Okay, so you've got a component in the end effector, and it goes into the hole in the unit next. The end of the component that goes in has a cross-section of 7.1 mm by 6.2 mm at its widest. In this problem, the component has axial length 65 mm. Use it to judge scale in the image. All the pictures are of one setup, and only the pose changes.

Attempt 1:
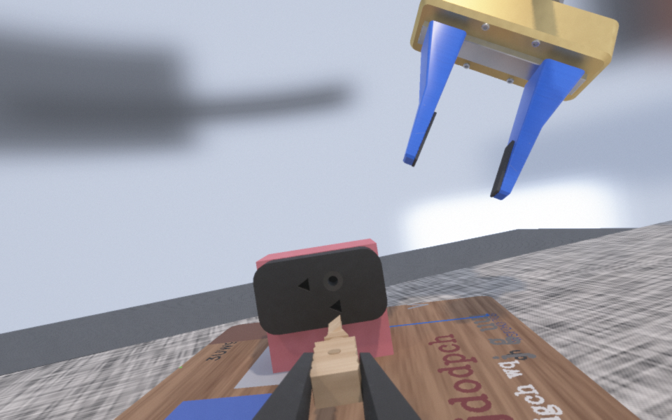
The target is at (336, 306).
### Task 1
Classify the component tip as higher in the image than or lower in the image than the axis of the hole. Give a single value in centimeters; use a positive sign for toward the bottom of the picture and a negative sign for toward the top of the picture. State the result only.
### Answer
0.00

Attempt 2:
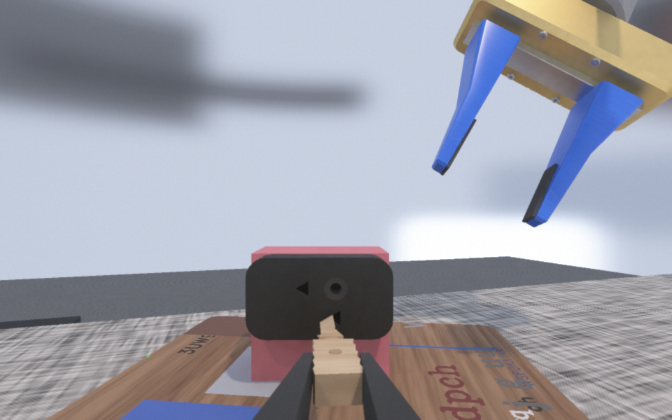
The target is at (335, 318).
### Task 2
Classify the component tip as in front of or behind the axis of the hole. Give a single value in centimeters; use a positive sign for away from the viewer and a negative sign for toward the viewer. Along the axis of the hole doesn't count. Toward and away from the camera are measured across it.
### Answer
0.02

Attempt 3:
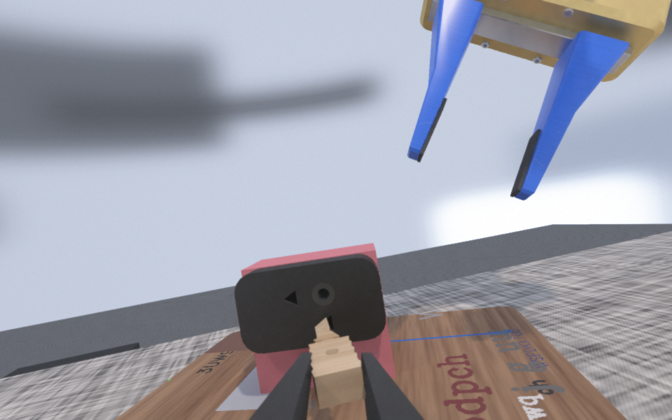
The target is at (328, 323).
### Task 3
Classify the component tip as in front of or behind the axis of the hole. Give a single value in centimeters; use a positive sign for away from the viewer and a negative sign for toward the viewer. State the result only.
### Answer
0.00

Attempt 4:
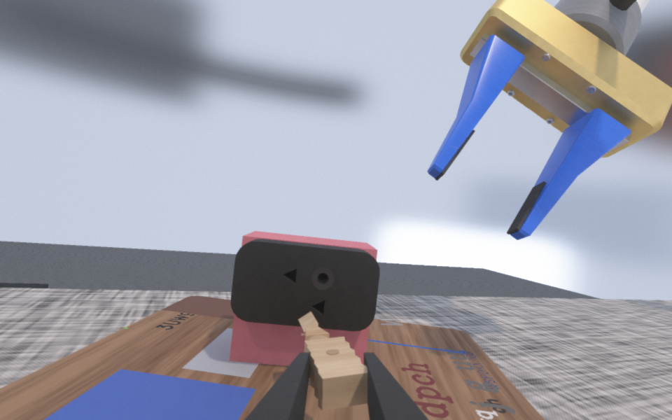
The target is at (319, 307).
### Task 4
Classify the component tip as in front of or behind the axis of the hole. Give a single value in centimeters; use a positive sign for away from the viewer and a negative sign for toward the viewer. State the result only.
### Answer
0.26
